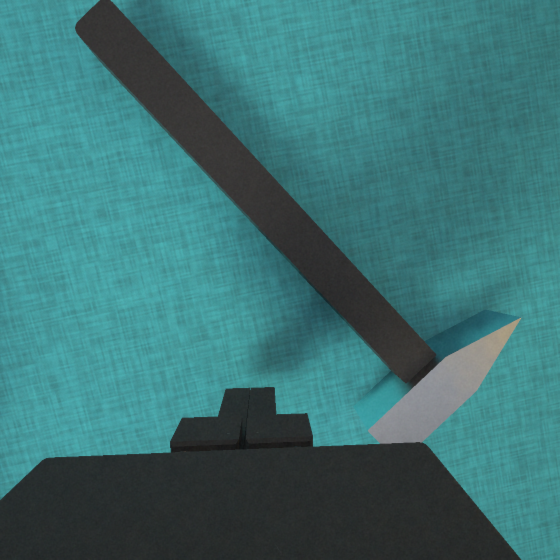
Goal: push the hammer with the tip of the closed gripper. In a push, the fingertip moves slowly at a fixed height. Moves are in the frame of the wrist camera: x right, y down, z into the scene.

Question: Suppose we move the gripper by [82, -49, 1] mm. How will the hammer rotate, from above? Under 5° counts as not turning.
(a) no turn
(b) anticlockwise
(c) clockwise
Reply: c

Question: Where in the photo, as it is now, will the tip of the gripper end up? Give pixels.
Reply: [417, 297]

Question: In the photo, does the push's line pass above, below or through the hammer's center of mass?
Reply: Above it
